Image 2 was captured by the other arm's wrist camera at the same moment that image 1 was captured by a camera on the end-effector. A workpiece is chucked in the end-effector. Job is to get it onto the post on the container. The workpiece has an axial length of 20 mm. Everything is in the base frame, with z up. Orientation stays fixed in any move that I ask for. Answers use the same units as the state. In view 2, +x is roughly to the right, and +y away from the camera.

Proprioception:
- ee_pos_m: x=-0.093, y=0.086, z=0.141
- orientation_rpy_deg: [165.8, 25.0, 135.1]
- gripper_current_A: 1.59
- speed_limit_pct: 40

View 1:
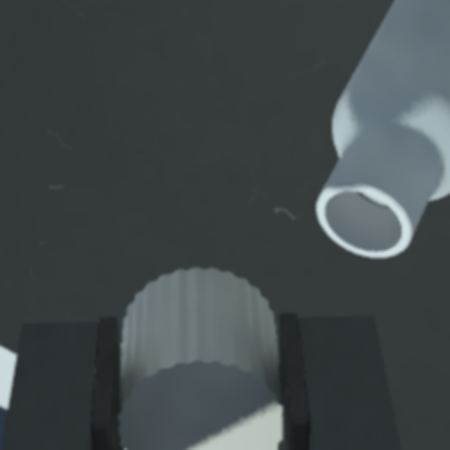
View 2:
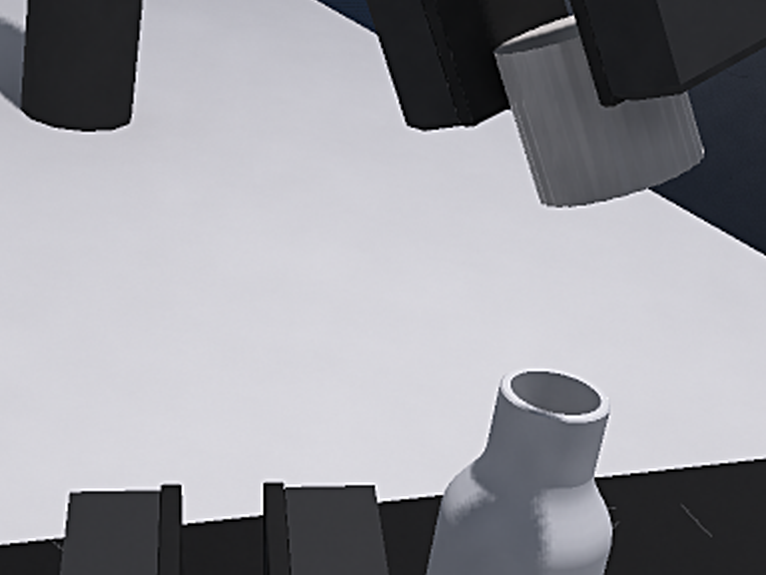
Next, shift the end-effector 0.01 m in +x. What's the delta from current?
x=0.010, y=0.000, z=0.000
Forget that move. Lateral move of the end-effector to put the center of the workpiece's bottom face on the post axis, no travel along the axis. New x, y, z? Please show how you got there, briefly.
Now at x=-0.093, y=0.086, z=0.141
Move by x=0.000, y=0.016, z=0.000
x: -0.093 + 0.000 = -0.093
y: 0.086 + 0.016 = 0.102
z: 0.141 + 0.000 = 0.141
Answer: x=-0.093, y=0.102, z=0.141
